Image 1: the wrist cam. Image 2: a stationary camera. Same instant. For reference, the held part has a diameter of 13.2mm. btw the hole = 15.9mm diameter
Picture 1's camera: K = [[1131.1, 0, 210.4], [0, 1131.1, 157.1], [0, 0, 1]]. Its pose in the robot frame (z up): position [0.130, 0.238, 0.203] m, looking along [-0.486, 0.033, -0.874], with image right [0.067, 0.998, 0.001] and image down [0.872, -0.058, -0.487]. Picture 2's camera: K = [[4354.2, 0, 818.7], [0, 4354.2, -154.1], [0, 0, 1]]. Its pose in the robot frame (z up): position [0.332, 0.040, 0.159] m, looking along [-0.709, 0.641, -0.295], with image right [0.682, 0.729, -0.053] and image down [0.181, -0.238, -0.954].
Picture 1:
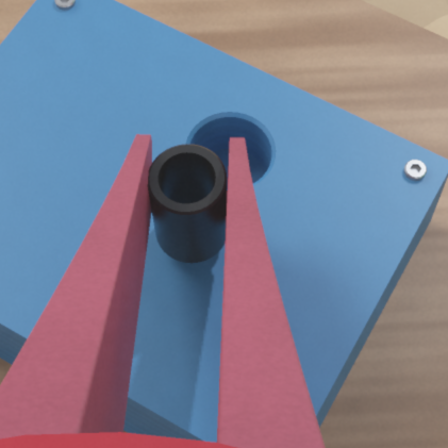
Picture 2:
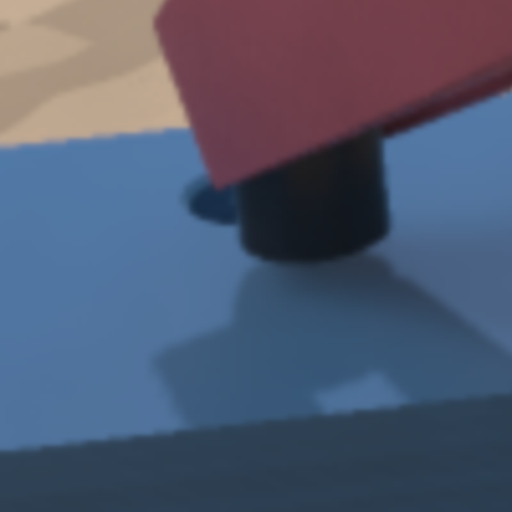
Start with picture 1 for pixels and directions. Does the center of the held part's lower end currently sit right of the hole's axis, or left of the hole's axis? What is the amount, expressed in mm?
left, 7.0 mm
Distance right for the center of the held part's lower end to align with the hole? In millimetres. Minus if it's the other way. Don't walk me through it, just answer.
7.0
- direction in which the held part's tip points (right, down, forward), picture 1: [0.03, 0.48, 0.88]
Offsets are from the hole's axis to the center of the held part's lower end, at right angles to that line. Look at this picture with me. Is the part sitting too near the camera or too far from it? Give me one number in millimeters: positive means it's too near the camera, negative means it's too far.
+18.0 mm
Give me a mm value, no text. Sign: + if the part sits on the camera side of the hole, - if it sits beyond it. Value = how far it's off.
18.0
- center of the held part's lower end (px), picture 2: (315, 232)
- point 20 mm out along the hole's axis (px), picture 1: (232, 94)
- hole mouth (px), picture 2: (276, 190)
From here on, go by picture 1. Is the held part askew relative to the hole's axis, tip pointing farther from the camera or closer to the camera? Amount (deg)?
farther, 0.7°
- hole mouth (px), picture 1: (230, 150)
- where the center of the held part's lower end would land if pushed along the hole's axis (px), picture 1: (192, 236)
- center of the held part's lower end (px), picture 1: (191, 229)
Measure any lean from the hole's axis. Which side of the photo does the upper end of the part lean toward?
The left.
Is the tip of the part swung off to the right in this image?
Yes.
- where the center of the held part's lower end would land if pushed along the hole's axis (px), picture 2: (318, 265)
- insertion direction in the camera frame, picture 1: [0.00, 0.49, 0.87]
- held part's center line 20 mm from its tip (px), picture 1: (186, 178)
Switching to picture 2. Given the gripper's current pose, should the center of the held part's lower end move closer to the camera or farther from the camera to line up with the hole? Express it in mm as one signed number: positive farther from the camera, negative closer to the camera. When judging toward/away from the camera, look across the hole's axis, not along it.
19.1
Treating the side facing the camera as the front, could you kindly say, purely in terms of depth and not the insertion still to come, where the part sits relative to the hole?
In front of it
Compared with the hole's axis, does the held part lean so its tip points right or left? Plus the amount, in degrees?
right, 1.0°
